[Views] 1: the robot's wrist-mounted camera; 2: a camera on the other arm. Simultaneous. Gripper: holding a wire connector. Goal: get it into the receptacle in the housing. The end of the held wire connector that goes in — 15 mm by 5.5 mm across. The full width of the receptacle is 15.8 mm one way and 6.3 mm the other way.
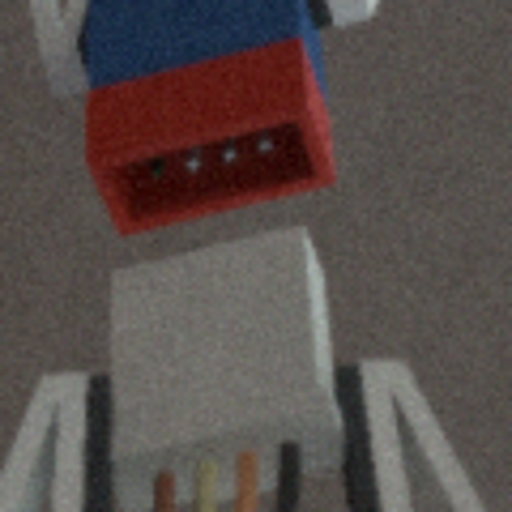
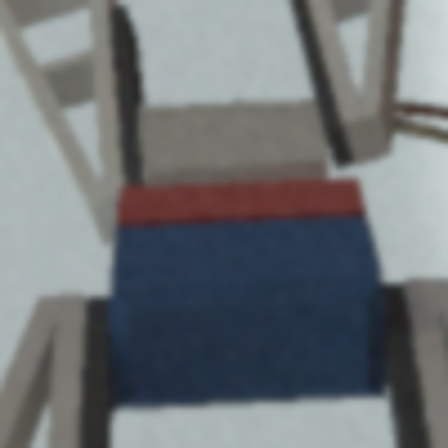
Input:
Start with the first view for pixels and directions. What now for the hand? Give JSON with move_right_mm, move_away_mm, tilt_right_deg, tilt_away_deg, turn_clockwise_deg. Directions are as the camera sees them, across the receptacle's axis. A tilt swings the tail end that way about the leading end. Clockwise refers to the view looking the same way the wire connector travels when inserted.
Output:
{"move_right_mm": -0.1, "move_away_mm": -0.2, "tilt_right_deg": 0, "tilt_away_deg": 0, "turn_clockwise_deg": 0}
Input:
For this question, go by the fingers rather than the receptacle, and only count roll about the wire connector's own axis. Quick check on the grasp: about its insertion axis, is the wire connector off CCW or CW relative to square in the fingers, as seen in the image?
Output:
CCW
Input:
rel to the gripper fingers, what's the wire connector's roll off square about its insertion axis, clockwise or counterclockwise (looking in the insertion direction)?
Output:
counterclockwise
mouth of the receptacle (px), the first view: [212, 172]
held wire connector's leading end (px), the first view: [217, 269]
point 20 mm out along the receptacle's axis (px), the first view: [220, 356]
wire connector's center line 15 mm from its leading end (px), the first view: [224, 419]
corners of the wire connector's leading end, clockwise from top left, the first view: [111, 268], [303, 221], [322, 271], [134, 317]
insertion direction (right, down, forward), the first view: [-0.08, -0.64, 0.77]
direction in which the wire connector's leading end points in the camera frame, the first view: [-0.08, -0.64, 0.77]
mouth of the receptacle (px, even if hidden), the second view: [241, 236]
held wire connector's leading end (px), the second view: [238, 197]
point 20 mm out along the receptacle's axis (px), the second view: [236, 163]
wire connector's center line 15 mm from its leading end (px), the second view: [234, 147]
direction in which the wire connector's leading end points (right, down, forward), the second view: [0.09, 0.21, -0.97]
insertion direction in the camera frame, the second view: [0.09, 0.21, -0.97]
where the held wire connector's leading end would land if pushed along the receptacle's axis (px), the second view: [241, 239]
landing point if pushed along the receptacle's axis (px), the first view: [213, 174]
